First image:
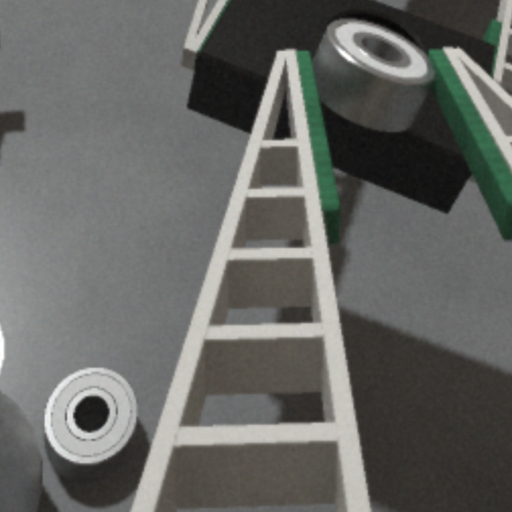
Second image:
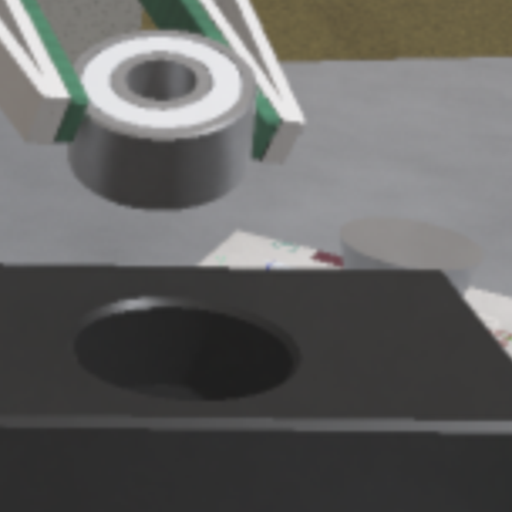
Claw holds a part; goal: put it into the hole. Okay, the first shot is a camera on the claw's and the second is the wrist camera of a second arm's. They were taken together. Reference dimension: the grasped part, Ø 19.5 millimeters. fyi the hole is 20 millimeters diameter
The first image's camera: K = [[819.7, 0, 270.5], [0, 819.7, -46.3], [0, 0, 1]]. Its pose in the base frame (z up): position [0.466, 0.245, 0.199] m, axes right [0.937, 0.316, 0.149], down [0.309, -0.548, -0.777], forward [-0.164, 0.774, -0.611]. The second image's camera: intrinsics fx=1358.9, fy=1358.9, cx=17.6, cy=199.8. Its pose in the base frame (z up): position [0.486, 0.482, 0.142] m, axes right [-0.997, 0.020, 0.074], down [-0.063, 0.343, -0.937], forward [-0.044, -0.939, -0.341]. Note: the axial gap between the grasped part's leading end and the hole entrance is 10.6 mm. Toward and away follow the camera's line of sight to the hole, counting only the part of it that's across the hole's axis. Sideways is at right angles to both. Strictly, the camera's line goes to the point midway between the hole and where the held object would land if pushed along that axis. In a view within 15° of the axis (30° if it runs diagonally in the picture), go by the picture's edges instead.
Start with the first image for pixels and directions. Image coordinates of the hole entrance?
(375, 45)
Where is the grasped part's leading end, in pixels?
(360, 95)
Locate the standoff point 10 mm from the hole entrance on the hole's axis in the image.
(389, 10)
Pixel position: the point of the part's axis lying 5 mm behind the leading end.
(372, 71)
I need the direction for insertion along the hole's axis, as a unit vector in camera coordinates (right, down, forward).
[-0.20, 0.76, 0.62]
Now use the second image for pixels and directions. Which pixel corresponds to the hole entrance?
(182, 345)
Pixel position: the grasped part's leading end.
(158, 152)
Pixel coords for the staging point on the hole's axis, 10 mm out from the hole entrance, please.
(190, 244)
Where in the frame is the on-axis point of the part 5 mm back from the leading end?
(159, 114)
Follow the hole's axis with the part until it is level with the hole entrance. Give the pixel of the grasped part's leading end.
(152, 245)
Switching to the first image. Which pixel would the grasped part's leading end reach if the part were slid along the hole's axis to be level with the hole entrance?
(344, 134)
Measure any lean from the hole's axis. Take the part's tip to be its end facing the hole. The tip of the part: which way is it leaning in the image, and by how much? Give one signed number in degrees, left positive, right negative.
3°
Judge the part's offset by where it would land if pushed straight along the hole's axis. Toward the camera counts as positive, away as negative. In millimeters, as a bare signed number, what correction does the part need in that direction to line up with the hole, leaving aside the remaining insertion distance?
-25
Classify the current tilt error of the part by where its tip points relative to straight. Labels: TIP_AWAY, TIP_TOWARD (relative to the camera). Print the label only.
TIP_TOWARD
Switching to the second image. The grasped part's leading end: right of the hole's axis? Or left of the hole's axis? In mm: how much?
left, 4 mm
